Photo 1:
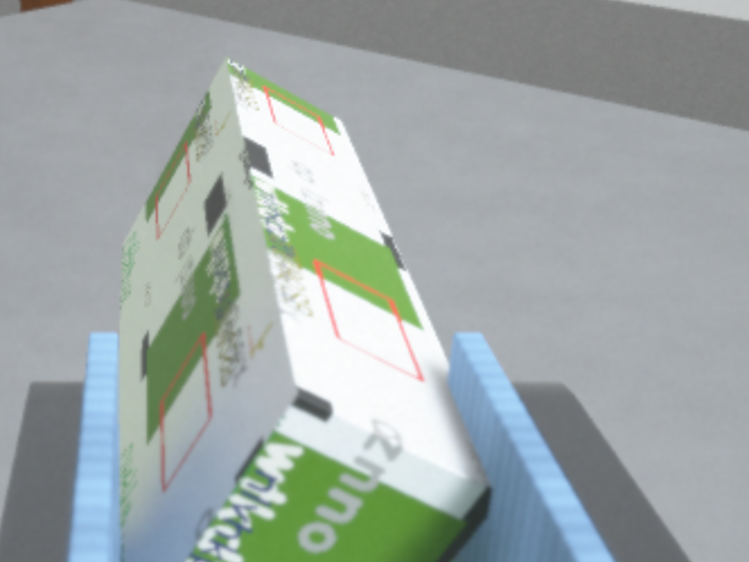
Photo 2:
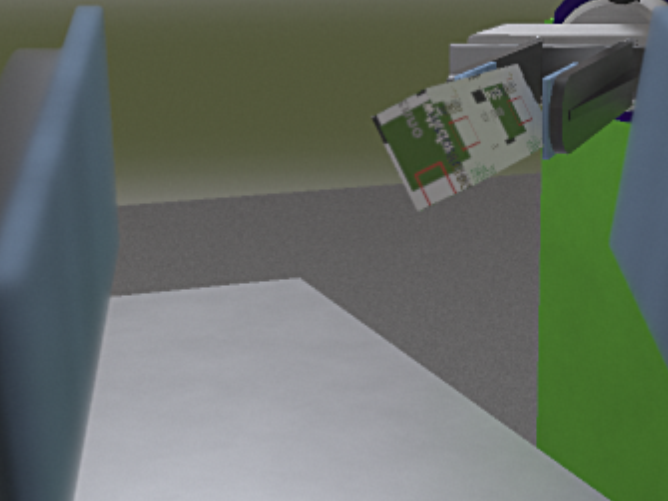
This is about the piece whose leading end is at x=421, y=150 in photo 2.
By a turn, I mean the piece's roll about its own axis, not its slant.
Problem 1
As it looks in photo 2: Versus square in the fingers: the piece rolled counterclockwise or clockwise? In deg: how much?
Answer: counterclockwise, 28 degrees
